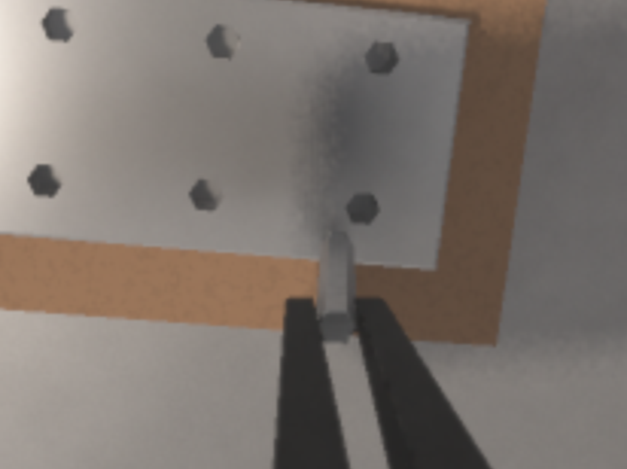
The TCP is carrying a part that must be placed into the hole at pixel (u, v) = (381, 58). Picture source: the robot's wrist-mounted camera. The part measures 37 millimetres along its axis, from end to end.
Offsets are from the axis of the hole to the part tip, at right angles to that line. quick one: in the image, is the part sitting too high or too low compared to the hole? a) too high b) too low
b
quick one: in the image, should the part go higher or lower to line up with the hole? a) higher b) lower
a
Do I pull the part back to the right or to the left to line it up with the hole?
right
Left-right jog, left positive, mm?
-8 mm
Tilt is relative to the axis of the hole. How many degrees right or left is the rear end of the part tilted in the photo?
10.7° left.
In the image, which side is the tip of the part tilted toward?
Right
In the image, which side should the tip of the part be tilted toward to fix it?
Left
